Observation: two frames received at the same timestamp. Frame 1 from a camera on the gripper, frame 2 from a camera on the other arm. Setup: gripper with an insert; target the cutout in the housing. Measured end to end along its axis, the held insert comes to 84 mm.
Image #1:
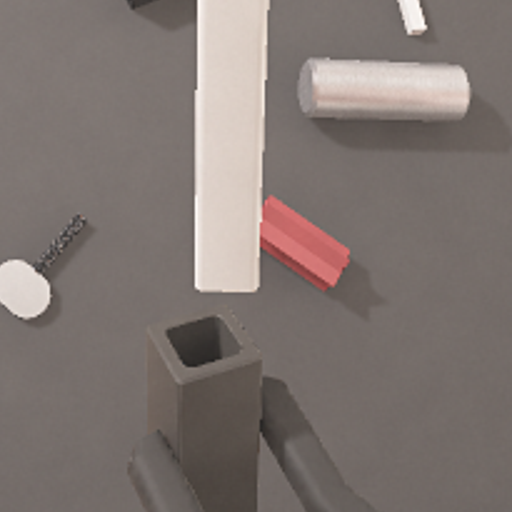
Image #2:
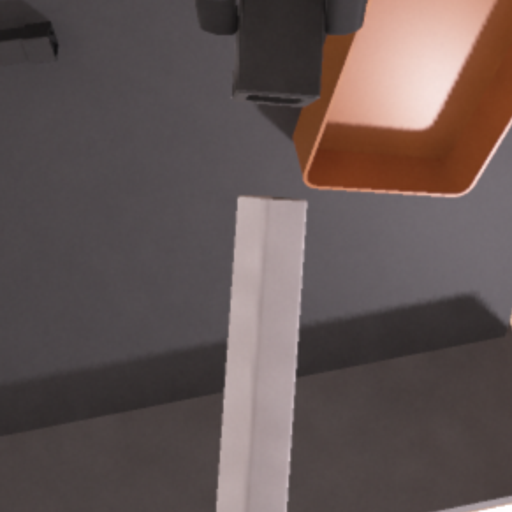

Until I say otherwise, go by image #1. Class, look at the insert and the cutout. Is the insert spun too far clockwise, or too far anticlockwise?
clockwise
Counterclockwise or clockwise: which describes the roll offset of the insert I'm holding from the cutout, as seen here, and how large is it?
Clockwise, 26°.
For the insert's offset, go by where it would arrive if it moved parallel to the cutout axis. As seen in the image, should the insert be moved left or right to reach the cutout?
Left
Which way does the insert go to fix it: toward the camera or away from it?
Away from the camera, 5.9 mm.
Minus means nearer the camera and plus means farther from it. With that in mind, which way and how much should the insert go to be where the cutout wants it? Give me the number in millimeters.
+5.9 mm
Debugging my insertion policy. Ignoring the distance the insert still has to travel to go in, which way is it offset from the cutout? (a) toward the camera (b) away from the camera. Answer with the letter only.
a
